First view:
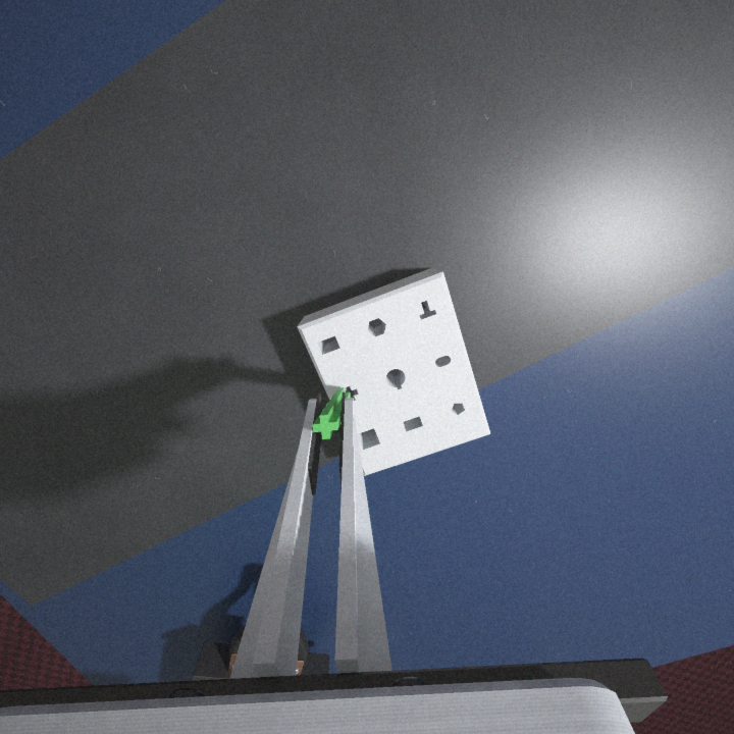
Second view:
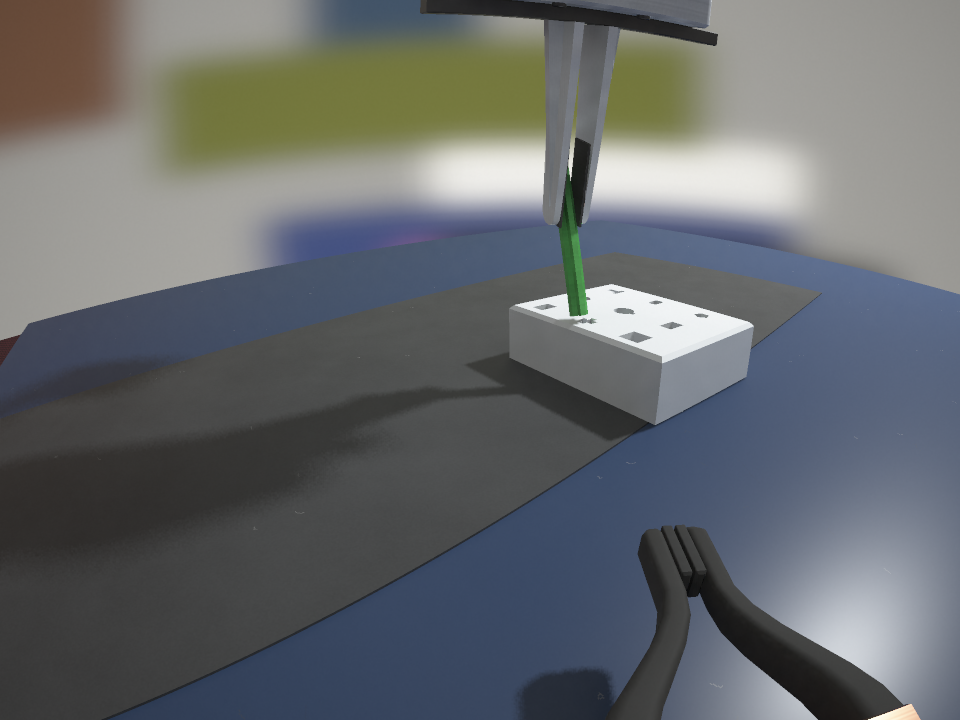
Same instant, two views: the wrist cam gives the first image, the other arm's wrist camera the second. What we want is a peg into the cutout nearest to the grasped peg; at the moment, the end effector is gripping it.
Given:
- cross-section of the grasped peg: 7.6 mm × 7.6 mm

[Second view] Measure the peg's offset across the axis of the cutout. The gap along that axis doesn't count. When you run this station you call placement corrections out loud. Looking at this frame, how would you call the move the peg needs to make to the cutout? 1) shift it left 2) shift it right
2
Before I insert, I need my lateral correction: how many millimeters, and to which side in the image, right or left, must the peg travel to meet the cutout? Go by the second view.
3.4 mm, right
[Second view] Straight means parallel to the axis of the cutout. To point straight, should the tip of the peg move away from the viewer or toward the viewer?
away
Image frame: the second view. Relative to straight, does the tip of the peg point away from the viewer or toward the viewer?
toward
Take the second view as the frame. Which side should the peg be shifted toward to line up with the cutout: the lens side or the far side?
the far side
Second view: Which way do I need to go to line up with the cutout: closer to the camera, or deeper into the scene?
Deeper into the scene.
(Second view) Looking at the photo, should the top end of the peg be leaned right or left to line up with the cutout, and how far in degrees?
Right, 9°
